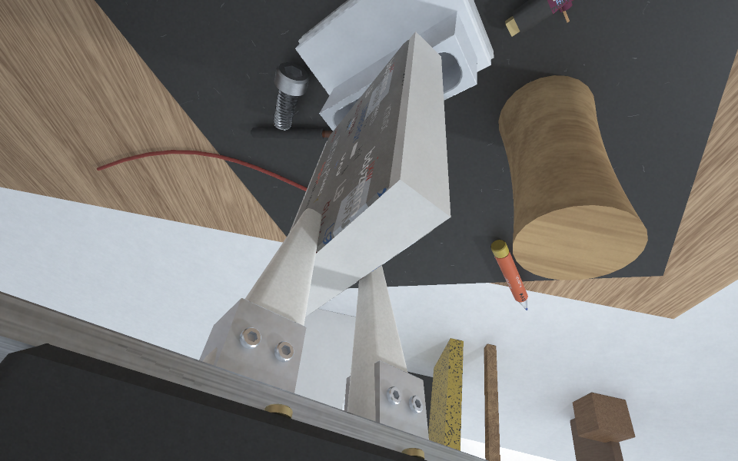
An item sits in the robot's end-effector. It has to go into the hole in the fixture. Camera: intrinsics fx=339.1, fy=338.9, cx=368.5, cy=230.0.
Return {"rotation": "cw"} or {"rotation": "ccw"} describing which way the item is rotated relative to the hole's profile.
{"rotation": "ccw"}
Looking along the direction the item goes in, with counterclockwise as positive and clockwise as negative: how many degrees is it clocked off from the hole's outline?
18°
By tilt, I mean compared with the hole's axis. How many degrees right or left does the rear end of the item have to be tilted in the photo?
3° left.
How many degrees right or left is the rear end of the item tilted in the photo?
3° right.
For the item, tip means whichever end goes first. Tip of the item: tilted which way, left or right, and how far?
3° to the left
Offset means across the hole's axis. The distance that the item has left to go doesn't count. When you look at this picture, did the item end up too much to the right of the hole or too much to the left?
left
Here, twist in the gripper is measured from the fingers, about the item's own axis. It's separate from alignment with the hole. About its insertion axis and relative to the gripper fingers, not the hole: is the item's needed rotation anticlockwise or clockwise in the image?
clockwise
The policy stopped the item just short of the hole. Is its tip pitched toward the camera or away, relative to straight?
Its tip is pitched away from the camera.
